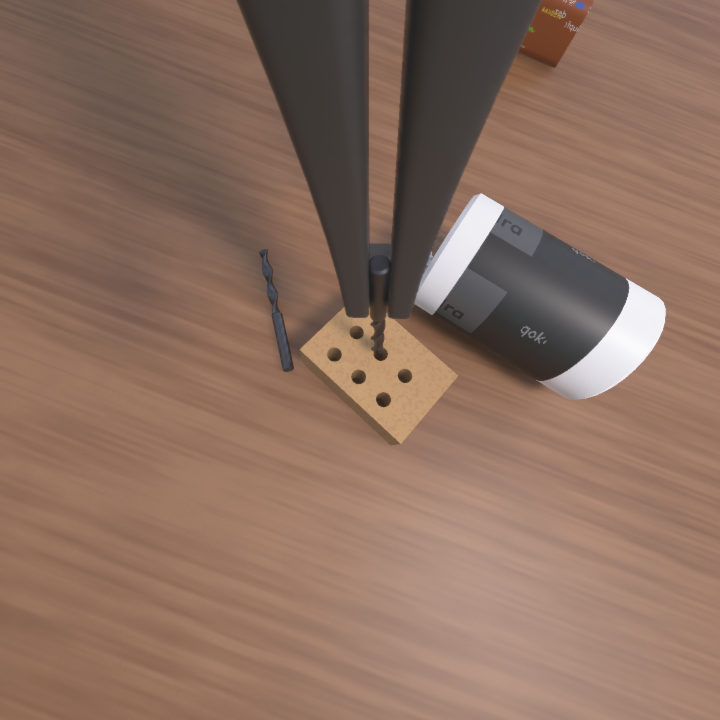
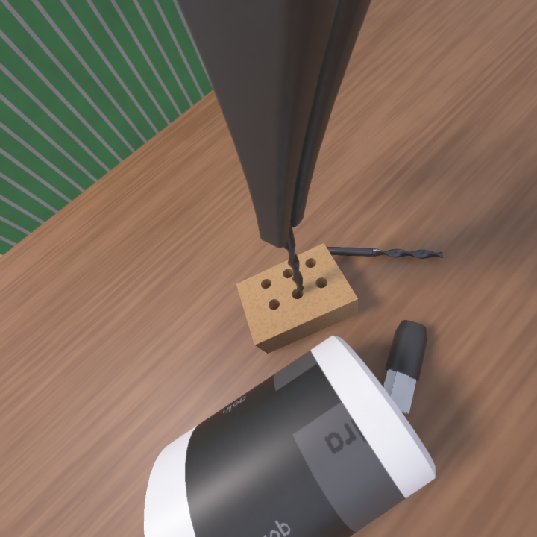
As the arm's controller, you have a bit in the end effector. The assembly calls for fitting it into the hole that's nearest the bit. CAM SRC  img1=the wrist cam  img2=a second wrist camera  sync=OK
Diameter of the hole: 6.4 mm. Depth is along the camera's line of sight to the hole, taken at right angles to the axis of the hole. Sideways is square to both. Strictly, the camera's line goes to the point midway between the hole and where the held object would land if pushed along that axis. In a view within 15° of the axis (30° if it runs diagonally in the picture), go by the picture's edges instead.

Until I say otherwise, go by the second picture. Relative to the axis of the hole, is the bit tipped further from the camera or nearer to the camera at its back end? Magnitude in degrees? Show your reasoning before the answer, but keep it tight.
Bottom at (299, 290)
30 mm back along its center line: (291, 255)
If it were straight, that would be at (286, 262)
The difference has a component of 4.5 px further from the camera
At about 1.87 px/mm, that's 4.5 / 1.87 = 2.4 mm
Its back end leans asin(2.4 / 30) = 5° that way, so its bottom points nearer to the camera
So: 5° further
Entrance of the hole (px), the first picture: (380, 353)
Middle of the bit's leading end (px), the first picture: (377, 350)
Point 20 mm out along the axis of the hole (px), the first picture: (388, 338)
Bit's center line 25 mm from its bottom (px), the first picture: (377, 328)
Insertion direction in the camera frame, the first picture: [-0.10, 0.27, 0.96]
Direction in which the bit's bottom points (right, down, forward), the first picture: [0.04, 0.28, 0.96]
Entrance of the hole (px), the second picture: (297, 293)
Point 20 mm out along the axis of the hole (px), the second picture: (289, 277)
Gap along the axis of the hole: 1.9 mm
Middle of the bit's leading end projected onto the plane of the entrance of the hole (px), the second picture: (300, 291)
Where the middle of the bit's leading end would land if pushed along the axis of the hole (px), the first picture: (376, 351)
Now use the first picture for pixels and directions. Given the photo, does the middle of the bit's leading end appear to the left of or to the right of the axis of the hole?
Left
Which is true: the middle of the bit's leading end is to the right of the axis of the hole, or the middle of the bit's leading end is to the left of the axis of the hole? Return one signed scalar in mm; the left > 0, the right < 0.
+2.1
